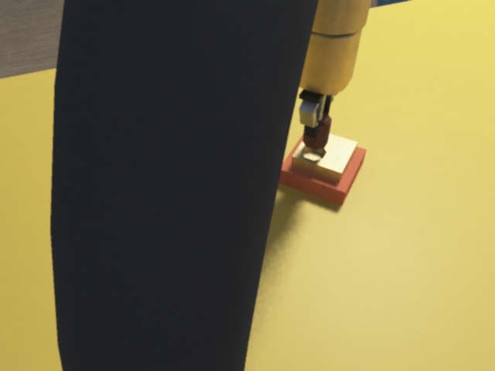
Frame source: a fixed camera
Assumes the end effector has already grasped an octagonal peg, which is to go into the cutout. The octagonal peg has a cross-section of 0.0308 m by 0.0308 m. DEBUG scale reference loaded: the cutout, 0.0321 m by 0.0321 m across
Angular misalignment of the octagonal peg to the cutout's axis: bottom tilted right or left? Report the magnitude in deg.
0°
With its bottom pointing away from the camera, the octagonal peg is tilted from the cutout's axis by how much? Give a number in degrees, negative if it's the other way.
0
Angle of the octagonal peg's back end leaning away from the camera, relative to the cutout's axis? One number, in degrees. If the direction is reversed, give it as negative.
0
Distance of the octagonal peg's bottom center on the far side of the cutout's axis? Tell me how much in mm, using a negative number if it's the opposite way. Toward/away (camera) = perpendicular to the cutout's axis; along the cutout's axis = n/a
-0.3
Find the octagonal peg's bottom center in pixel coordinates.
(315, 141)
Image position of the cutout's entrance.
(313, 151)
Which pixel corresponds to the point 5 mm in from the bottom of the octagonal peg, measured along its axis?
(315, 138)
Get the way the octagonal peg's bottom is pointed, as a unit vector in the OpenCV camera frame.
[0.02, 0.68, 0.73]
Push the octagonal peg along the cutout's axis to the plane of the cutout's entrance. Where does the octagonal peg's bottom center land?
(313, 151)
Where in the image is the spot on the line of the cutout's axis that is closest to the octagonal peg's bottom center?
(315, 141)
